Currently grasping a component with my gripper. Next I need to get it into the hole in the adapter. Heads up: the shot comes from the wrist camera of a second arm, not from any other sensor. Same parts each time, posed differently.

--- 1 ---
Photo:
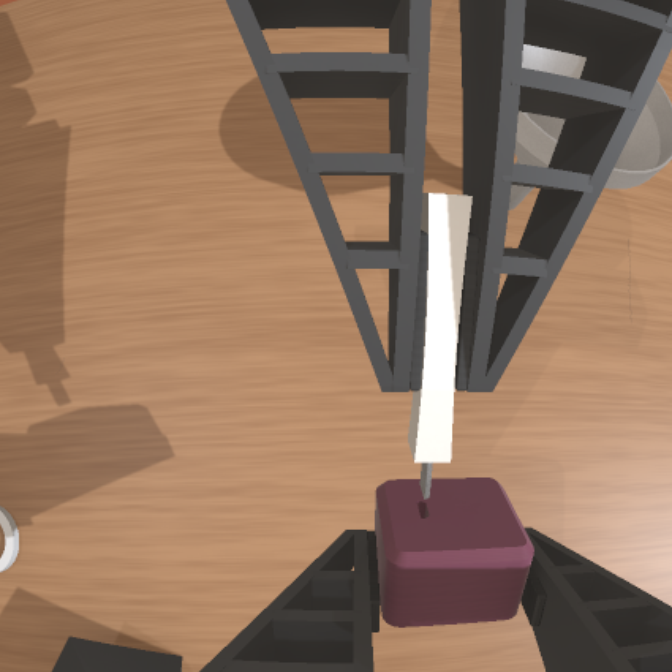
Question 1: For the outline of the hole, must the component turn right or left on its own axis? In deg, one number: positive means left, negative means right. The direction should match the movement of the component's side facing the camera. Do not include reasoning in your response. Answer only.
0
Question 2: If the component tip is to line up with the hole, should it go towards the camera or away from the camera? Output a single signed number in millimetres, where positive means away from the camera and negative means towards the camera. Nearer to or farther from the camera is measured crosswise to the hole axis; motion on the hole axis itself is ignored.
0.0
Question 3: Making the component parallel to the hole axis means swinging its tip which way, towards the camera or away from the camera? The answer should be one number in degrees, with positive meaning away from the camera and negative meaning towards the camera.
0
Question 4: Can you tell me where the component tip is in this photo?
[424, 491]

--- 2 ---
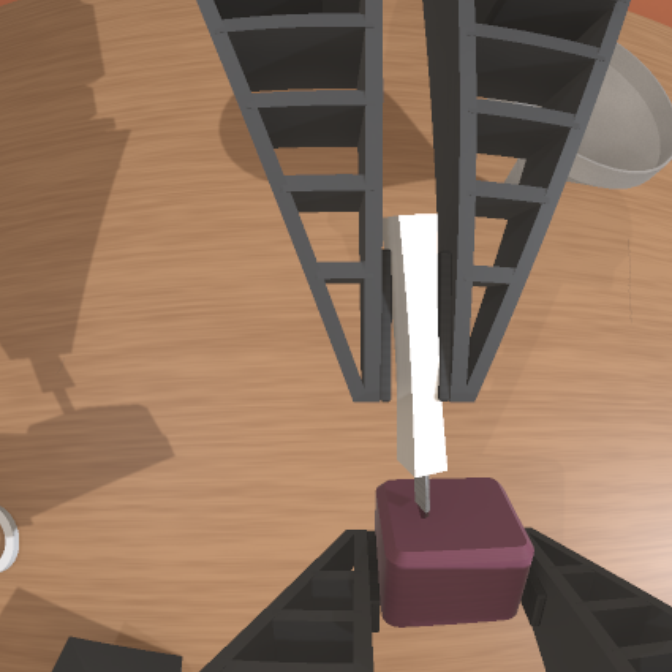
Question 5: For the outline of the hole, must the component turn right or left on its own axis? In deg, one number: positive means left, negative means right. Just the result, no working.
15
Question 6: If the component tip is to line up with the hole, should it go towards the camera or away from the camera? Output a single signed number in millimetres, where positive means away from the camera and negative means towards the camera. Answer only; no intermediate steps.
-0.2
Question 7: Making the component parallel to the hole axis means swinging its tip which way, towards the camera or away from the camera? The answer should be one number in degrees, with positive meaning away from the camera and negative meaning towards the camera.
4
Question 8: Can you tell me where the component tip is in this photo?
[423, 506]

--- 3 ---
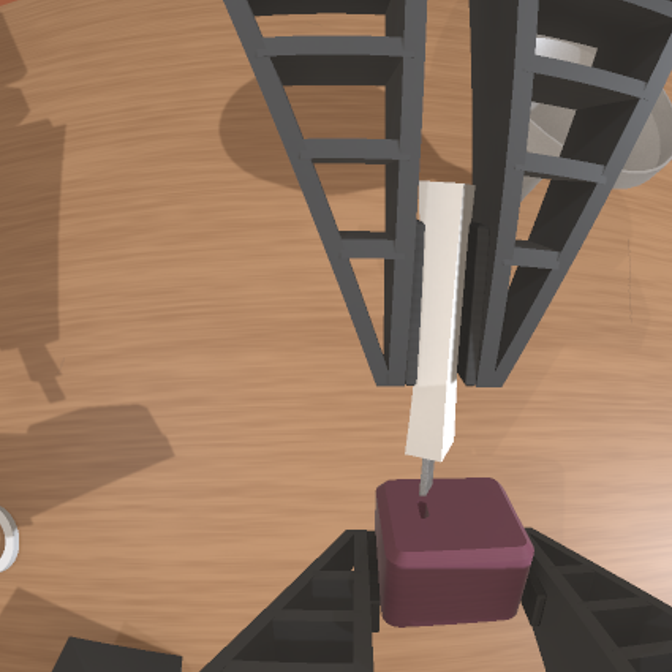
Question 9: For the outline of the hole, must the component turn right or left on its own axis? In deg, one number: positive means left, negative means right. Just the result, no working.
-27
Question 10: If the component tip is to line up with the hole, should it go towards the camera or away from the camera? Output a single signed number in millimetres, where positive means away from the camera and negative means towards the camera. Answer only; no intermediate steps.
1.7
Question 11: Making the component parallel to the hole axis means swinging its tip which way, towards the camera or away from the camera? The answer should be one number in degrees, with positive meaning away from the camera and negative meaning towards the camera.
0
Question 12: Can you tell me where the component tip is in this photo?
[426, 489]

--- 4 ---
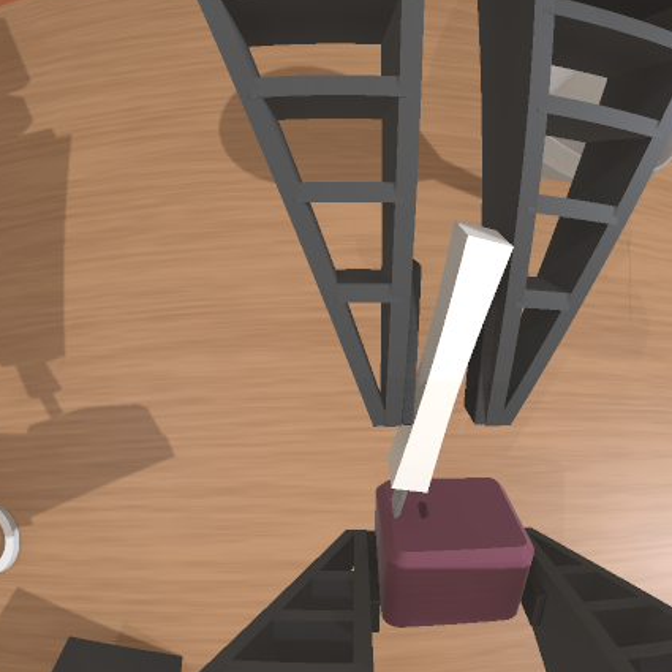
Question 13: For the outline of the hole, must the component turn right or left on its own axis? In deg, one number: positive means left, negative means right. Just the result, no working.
0
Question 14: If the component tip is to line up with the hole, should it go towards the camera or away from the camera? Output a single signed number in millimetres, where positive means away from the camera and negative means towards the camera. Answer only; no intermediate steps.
1.3
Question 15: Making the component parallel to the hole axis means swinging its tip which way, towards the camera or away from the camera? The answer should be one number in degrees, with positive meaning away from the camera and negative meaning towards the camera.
-8
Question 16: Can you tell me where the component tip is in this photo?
[395, 509]

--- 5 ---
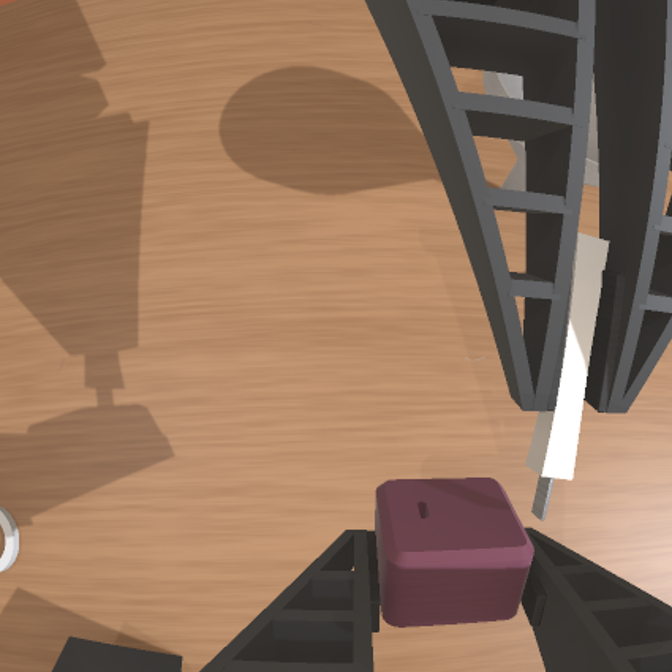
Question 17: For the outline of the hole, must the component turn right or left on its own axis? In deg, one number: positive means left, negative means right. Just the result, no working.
-1
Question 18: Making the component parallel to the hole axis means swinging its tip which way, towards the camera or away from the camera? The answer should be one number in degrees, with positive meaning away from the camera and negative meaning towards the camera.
19
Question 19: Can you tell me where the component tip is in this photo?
[538, 516]

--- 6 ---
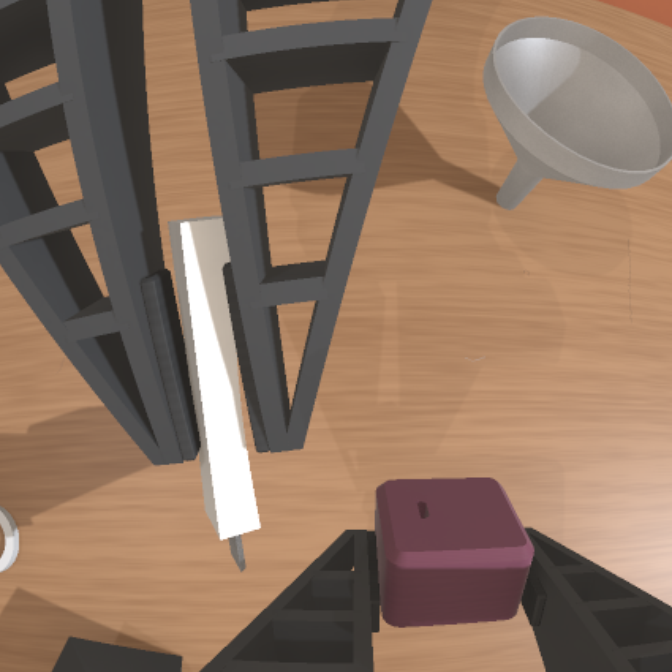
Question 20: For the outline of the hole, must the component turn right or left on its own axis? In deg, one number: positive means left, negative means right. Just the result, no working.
26
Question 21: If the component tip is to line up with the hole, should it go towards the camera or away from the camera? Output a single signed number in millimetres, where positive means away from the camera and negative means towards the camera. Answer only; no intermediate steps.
15.0
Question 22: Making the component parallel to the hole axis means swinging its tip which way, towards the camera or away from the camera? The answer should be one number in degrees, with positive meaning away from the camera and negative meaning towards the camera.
0
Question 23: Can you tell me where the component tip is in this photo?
[239, 562]

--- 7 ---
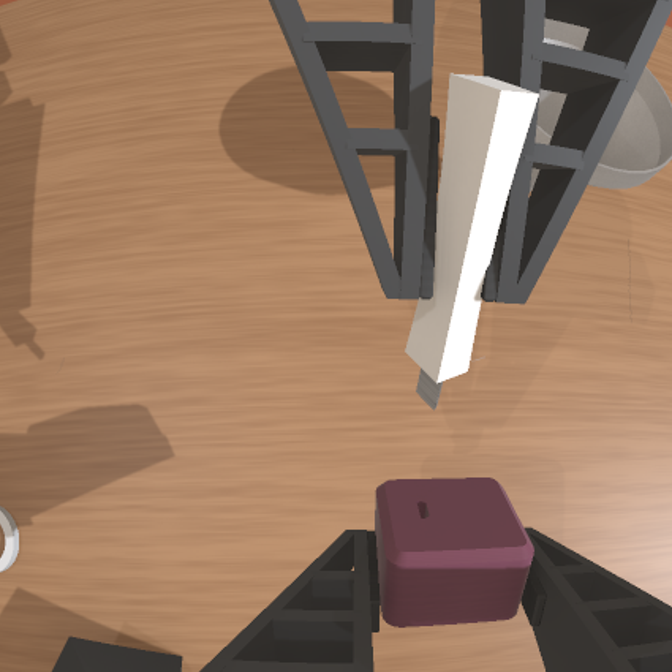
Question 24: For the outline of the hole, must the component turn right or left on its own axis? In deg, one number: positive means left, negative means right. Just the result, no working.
30
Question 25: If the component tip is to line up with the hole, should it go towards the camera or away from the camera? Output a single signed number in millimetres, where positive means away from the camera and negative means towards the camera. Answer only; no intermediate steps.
-0.8
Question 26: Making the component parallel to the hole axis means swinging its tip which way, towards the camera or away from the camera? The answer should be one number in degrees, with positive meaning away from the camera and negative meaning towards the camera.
-20
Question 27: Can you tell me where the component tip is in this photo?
[427, 400]
